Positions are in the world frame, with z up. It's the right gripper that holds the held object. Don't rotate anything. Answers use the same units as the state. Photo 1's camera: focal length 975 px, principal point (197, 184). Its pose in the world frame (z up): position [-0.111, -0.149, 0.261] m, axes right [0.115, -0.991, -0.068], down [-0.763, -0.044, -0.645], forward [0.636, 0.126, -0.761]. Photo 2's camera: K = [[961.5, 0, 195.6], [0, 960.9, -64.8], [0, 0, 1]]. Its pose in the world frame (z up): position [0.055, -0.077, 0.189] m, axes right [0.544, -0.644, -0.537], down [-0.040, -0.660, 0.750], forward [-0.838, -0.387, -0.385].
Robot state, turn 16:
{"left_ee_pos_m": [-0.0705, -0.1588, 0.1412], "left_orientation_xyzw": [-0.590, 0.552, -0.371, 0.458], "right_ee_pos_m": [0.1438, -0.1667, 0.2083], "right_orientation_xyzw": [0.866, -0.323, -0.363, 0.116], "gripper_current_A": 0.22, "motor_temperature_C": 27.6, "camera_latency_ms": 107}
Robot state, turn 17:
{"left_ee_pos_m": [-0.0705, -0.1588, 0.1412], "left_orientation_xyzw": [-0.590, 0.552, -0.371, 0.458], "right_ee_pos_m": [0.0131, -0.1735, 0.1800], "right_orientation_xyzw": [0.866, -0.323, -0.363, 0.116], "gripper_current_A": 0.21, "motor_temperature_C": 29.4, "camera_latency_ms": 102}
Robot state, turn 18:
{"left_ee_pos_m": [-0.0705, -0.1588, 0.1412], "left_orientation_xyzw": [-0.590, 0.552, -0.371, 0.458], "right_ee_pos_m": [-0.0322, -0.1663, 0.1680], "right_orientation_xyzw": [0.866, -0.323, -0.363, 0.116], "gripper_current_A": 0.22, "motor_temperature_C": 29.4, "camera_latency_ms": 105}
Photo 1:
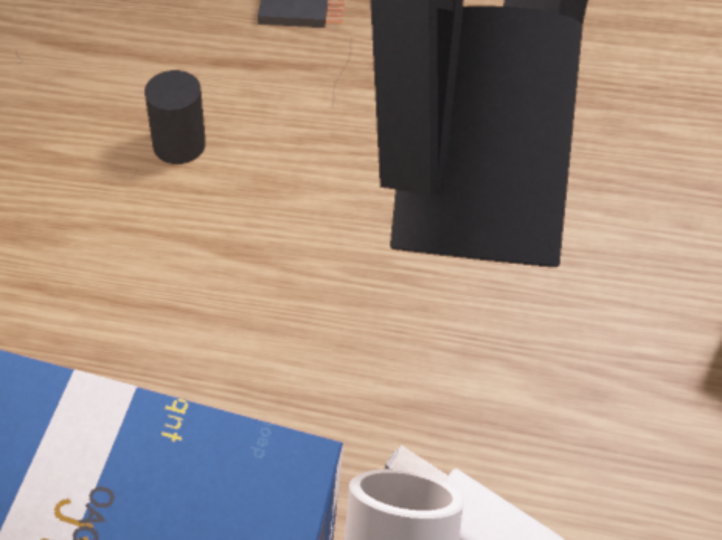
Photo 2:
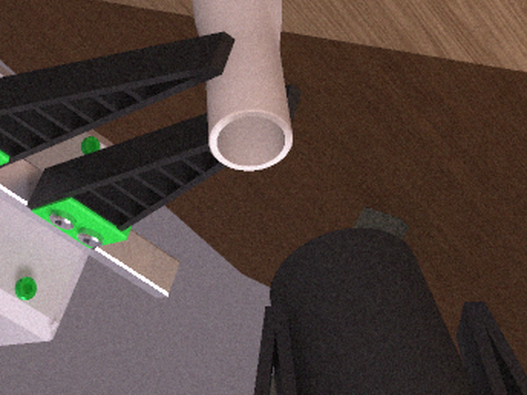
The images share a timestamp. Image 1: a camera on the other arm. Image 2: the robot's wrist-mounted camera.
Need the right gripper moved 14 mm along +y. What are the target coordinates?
[-0.0322, -0.1523, 0.1680]
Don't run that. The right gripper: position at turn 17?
[0.0131, -0.1735, 0.1800]
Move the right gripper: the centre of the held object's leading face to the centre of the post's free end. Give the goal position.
[-0.0562, -0.1592, 0.1551]
